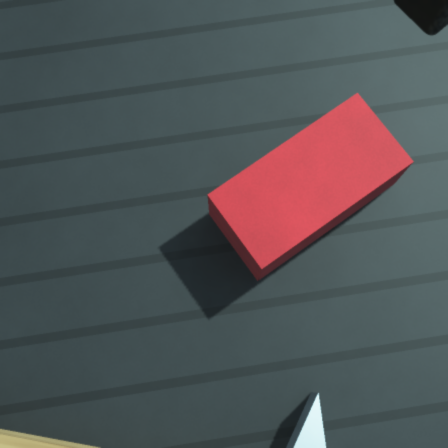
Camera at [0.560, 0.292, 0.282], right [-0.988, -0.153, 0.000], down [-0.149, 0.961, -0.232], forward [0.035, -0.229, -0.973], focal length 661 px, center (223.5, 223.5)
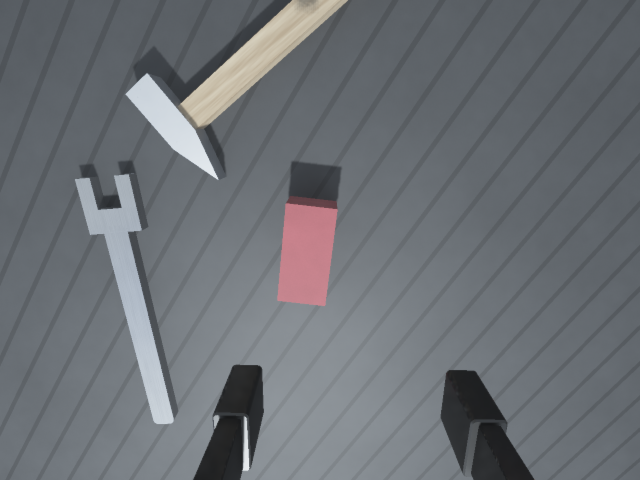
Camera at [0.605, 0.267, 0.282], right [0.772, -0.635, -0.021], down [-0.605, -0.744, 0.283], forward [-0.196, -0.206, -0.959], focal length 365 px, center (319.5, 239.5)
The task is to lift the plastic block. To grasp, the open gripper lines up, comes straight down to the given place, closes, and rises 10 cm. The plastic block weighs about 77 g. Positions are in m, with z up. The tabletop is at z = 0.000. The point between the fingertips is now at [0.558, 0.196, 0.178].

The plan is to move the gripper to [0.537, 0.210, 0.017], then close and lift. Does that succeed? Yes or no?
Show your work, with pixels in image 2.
Open fingertips: [265, 250] and [345, 251]
Their height above the table: 0.017 m
Way in: clear.
The fingers overlap it by 0.014 m from their tips.
Width at the pads: 0.037 m
Once gripped, the pads press on it about 5° from head-on.
Weight: about 77 g
Center of mass: [307, 250], 0.001 m horizontally from the middle of where it's gripped
The pads can hold that.
Answer: Yes

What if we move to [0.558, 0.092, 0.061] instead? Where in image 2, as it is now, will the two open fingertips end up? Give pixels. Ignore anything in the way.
[389, 374] and [475, 376]

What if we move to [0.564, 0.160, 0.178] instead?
[341, 447] and [513, 452]

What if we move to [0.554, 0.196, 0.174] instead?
[255, 389] and [428, 393]
